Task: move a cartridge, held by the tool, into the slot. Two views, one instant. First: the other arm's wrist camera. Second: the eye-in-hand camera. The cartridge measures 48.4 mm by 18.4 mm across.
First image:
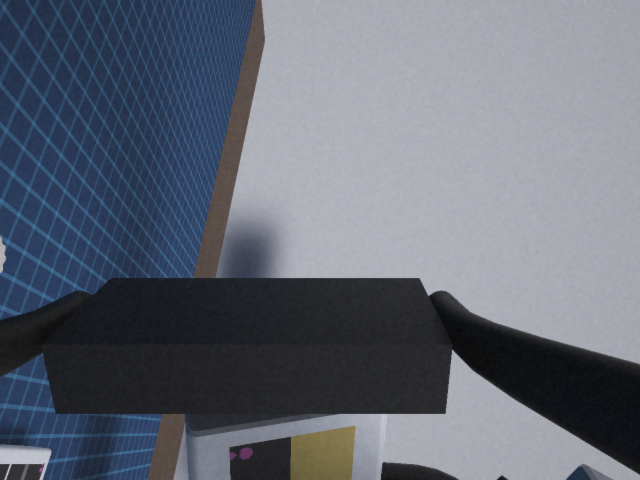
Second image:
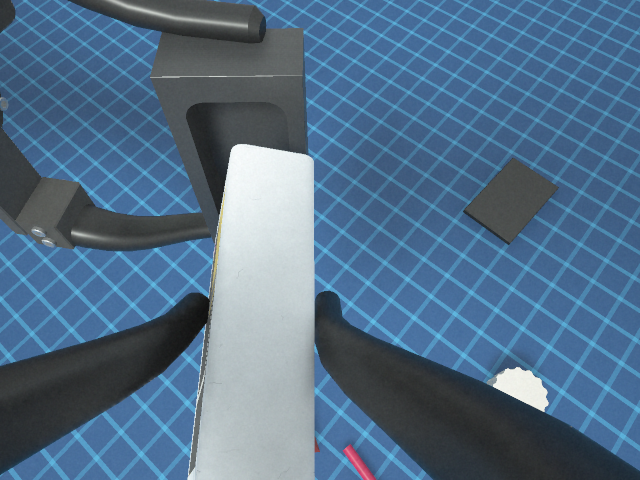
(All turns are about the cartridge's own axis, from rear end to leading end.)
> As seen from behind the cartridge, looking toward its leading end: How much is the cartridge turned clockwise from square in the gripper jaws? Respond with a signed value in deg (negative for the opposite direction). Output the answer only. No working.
15.9
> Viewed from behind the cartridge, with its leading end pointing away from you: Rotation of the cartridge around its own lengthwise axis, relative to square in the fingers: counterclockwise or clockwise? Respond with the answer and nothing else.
Clockwise
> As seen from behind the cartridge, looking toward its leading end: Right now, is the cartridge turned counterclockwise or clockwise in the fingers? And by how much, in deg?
Clockwise, 15.9°
